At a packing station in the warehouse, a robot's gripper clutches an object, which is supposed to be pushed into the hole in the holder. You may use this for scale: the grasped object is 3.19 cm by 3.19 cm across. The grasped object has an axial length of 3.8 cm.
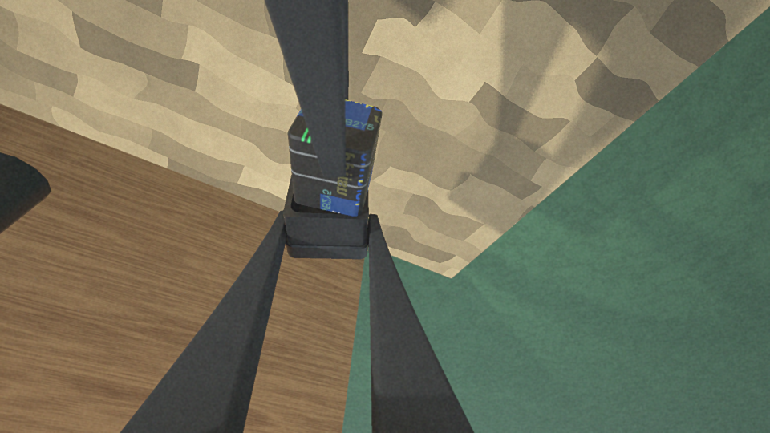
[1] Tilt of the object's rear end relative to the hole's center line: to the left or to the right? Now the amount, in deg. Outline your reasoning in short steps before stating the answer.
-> Leading end at (334, 186)
10 mm back along its center line: (335, 171)
If it were straight, that would be at (334, 171)
The difference has a component of 0.9 px to the right
At about 2.19 px/mm, that's 0.9 / 2.19 = 0.4 mm
Its rear end leans asin(0.4 / 10) = 2° that way, so its leading end points to the left
So: 2 degrees right
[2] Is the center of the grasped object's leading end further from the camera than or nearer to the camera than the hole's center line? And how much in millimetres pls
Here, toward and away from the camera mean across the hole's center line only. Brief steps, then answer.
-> Leading end at (334, 186), hole at (329, 188)
Gap along the axis ≈ 1.6 mm
Pushed straight in, it lands at (334, 189)
Its miss has a component of 0.7 px nearer to the camera
Scale that way ≈ 1.42 px/mm
Offset = 0.7 / 1.42 = 0.5 mm
So: 0.5 mm nearer
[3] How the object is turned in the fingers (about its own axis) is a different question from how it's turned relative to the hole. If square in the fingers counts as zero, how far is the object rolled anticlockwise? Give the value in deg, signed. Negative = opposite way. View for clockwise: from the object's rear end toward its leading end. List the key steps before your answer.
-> Across its leading end, its midline runs from (304, 180) to (365, 193)
Square in the fingers, that would run from (302, 184) to (366, 189)
So it's rolled about 11° clockwise
So: -11
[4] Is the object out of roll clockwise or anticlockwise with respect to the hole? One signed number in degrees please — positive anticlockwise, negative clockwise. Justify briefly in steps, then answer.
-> Across its leading end, its midline runs from (304, 180) to (365, 193)
Matched to the hole, that would run from (302, 184) to (366, 189)
So it's rolled about 11° clockwise
So: -11
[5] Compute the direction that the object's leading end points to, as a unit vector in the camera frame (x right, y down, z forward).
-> [-0.15, 0.62, 0.77]
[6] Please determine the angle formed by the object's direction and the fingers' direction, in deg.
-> 9
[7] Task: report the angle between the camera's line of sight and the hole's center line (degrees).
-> 47
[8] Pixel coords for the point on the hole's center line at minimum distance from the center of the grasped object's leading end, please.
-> (329, 186)
